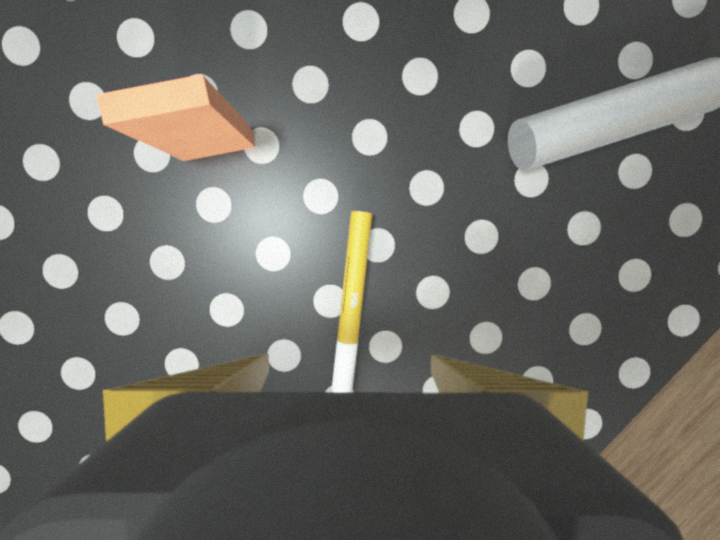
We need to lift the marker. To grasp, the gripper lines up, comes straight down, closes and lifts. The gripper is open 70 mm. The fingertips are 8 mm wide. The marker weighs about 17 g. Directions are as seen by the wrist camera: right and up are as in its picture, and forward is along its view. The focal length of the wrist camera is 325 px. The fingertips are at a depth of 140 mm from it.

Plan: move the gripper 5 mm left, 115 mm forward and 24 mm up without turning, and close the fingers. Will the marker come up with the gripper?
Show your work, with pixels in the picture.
Open fingertips: (304, 290) and (393, 291)
Their height above the table: 3 mm
Way in: clear.
The fingers overlap it by 13 mm from their tips.
Width at the pads: 16 mm
Once gripped, the pads press on it head-on.
Weight: about 17 g
Center of mass: (351, 304), 9 mm horizontally from the middle of where it's gripped
The pads can hold that.
Answer: Yes.
